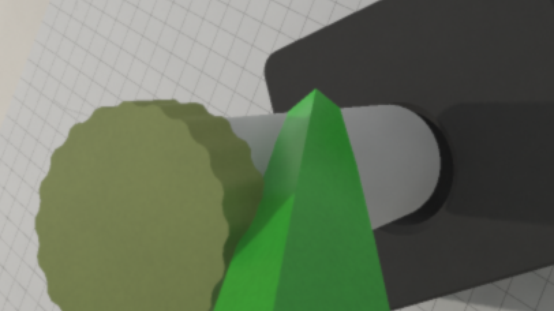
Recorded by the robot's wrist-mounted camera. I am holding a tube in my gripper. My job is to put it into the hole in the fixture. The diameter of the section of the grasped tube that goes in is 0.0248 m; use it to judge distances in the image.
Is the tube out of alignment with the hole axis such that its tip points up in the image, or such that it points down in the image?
up
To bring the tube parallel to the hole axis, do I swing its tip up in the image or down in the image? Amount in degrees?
4° down
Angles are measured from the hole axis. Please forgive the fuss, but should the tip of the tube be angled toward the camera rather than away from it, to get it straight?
Yes
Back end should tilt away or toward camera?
away
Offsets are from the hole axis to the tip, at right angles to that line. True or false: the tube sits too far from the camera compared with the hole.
False
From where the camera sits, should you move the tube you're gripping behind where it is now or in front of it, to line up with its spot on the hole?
Behind
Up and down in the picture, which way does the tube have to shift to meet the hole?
Down
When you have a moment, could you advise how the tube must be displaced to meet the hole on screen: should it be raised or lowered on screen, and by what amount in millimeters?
Lowered, 2 mm
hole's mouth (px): (398, 167)
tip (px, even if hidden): (390, 159)
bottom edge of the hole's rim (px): (404, 226)
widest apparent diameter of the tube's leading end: 101 px
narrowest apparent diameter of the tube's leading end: 89 px
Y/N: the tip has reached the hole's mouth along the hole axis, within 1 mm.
no
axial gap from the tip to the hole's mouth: 10 mm
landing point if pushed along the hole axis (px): (409, 158)
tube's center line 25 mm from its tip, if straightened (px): (329, 164)
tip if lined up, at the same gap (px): (378, 169)
